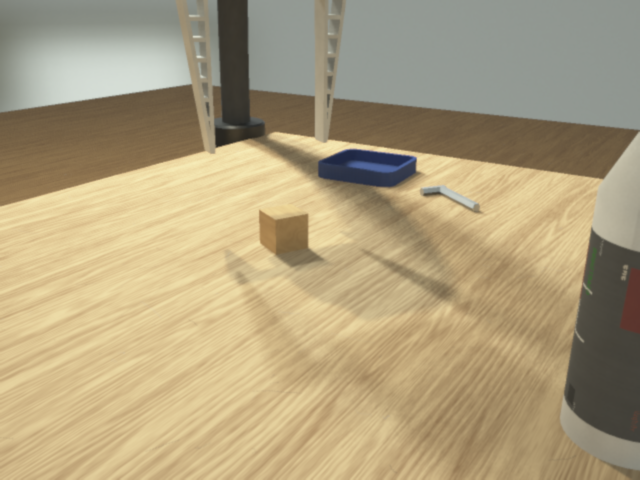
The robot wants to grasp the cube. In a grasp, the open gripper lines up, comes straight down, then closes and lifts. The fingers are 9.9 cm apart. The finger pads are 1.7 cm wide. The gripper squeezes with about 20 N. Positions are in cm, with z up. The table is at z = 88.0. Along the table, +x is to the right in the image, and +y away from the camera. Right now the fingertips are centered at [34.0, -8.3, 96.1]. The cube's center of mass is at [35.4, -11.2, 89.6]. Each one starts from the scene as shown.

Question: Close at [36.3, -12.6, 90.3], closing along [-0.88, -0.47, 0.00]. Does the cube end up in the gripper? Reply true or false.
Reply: true

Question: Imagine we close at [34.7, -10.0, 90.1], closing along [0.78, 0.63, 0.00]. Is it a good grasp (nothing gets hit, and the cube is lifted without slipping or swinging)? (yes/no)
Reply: yes

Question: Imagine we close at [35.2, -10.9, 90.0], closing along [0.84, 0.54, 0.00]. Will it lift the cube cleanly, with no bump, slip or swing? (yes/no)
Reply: yes
